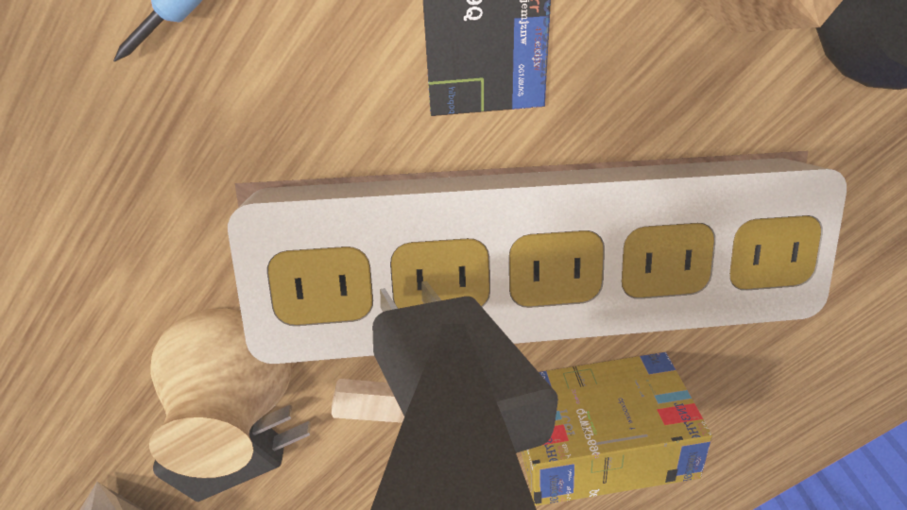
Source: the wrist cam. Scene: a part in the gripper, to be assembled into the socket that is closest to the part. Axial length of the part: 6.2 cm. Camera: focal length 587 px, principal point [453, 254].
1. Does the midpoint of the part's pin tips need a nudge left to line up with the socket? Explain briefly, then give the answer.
Tip at [403, 293], socket at [441, 278]
Gap along the axis ≈ 3.9 mm
Pushed straight in, it lands at [402, 288]
Its miss has a component of 39.5 px left
Scale that way ≈ 3.36 px/mm
Offset = 39.5 / 3.36 = 11.8 mm
Answer: no
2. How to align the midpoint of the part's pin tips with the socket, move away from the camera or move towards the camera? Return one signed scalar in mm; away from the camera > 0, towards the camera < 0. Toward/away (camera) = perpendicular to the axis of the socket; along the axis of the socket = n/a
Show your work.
Tip at [403, 293], socket at [441, 278]
Gap along the axis ≈ 3.9 mm
Pushed straight in, it lands at [402, 288]
Its miss has a component of 4.2 px away from the camera
Scale that way ≈ 3.13 px/mm
Offset = 4.2 / 3.13 = 1.3 mm
Answer: -1.3
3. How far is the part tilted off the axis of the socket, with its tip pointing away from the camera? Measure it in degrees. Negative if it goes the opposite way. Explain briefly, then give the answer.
Tip at [403, 293]
20 mm back along its center line: [427, 329]
If it were straight, that would be at [405, 322]
The difference has a component of 12.3 px away from the camera
At about 3.49 px/mm, that's 12.3 / 3.49 = 3.5 mm
Its rear end leans asin(3.5 / 20) = 10° that way, so its tip points towards the camera
Answer: -10
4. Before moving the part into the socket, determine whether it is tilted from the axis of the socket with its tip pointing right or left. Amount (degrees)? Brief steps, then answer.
Tip at [403, 293]
20 mm back along its center line: [427, 329]
If it were straight, that would be at [405, 322]
The difference has a component of 20.1 px right
At about 3.84 px/mm, that's 20.1 / 3.84 = 5.2 mm
Its rear end leans asin(5.2 / 20) = 15° that way, so its tip points left
Answer: 15° left
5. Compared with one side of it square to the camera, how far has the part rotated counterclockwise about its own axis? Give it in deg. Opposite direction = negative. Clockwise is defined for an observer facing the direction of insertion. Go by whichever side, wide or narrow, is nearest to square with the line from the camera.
-28
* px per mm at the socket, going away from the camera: 3.1
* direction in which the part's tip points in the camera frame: [-0.38, -0.42, 0.82]
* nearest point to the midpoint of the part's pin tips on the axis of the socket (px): [442, 282]
